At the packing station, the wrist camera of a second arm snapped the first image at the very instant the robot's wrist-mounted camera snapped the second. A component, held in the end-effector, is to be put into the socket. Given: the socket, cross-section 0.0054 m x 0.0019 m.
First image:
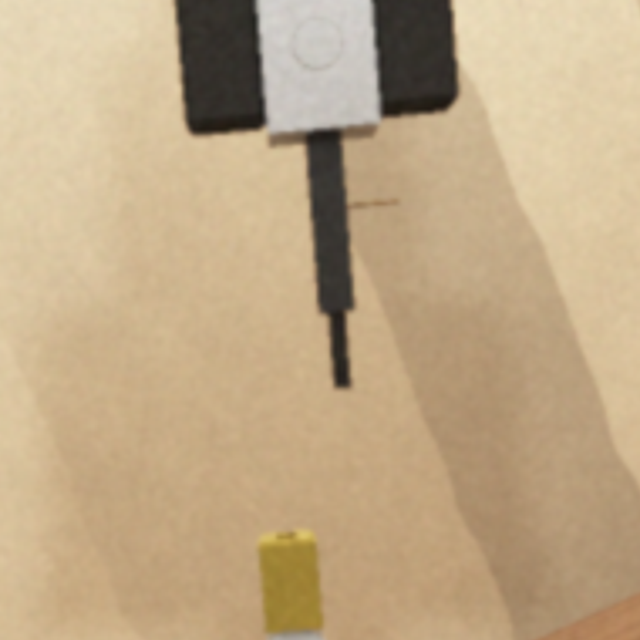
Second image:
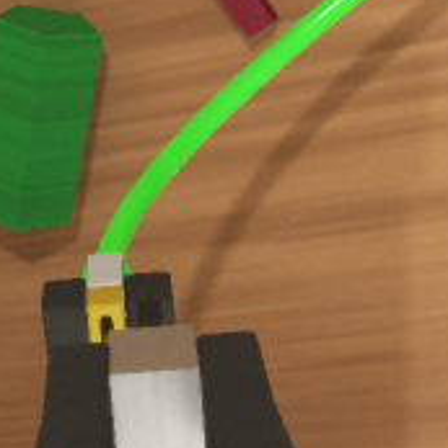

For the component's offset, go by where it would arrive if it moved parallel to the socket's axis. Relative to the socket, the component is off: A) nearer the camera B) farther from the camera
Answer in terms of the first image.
B

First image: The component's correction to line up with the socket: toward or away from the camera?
Toward

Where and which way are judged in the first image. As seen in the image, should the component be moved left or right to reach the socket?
Left
